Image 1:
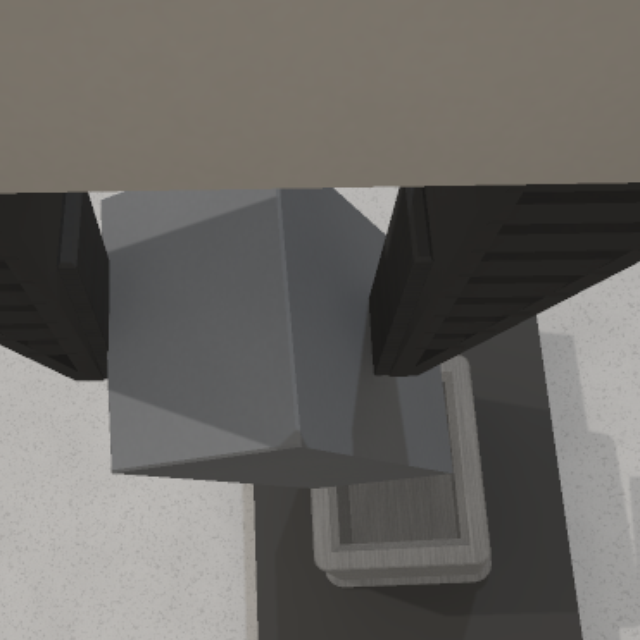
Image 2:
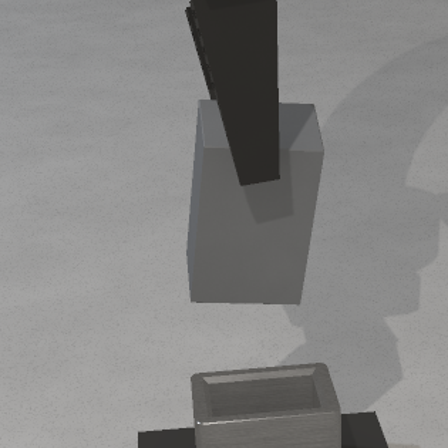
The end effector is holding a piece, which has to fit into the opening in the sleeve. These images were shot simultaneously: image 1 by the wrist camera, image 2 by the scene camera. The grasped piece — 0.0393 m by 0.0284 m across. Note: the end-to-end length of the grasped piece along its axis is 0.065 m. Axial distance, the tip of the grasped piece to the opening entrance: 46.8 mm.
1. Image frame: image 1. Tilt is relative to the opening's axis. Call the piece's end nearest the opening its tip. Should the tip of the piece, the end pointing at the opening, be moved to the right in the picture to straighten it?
No

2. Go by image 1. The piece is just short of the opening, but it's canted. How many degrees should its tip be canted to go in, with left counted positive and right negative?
+17°

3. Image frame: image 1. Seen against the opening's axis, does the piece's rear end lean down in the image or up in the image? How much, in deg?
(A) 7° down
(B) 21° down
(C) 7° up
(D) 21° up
A

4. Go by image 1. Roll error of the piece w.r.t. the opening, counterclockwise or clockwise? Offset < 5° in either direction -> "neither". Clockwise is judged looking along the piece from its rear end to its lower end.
neither

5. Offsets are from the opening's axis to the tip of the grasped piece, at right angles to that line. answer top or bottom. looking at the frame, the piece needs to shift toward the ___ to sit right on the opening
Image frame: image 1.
bottom

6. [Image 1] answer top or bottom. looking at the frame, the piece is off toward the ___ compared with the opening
top

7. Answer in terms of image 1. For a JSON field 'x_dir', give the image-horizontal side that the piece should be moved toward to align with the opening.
right
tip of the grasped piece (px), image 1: [371, 384]
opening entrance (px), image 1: [392, 460]
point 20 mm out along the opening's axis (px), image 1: [387, 442]
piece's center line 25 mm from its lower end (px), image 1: [319, 362]
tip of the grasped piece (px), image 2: [242, 279]
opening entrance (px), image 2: [263, 391]
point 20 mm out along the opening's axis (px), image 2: [261, 344]
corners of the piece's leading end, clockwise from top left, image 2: [186, 253], [291, 256], [300, 305], [190, 303]
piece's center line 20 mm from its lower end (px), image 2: [247, 234]
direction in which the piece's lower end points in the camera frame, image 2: [-0.10, 0.70, 0.71]
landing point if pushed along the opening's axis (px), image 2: [248, 394]
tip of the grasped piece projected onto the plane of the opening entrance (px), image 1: [387, 439]

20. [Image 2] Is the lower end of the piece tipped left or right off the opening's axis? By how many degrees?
8° left
